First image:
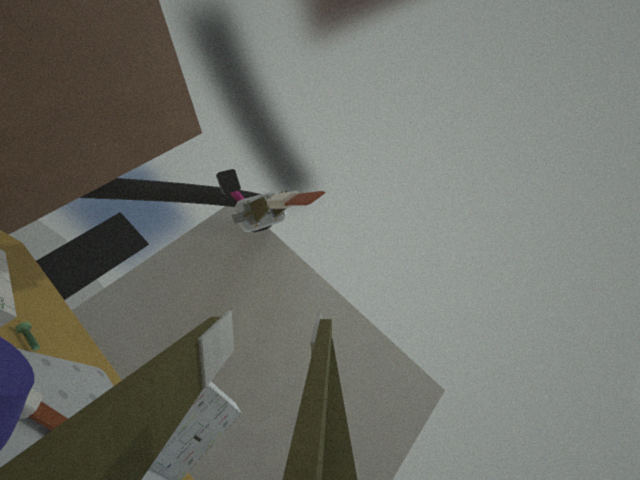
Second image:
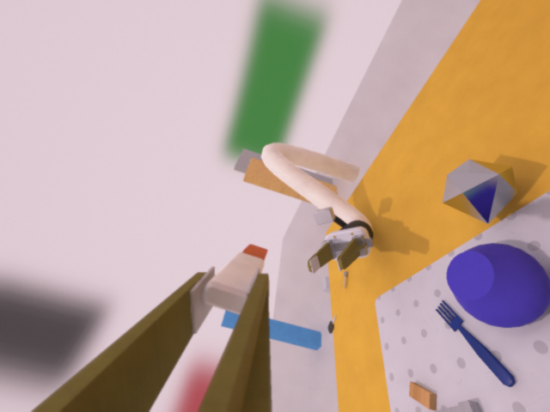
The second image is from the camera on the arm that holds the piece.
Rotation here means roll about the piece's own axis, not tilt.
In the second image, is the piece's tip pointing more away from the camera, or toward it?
away

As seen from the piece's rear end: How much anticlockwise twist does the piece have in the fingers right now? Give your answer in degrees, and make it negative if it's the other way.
-18
